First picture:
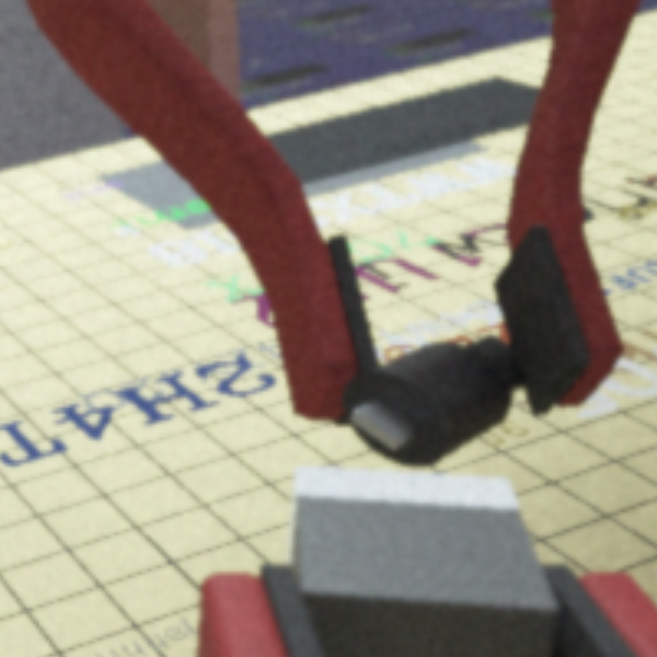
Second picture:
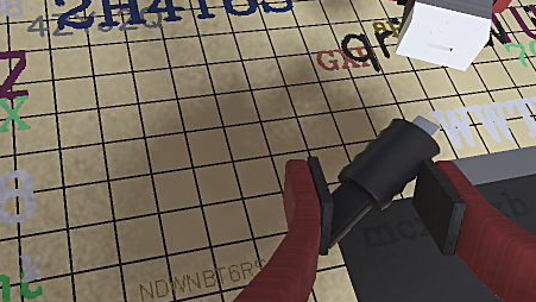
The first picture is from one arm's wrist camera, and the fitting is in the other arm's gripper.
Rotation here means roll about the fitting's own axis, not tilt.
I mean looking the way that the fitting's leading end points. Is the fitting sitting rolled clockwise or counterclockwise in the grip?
counterclockwise
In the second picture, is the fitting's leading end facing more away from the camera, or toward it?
away
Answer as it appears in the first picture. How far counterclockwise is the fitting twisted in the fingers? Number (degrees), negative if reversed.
-25
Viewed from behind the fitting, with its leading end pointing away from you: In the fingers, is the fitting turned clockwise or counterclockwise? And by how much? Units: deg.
25° counterclockwise
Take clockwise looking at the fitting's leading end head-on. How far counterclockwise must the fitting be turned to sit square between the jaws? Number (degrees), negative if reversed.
25
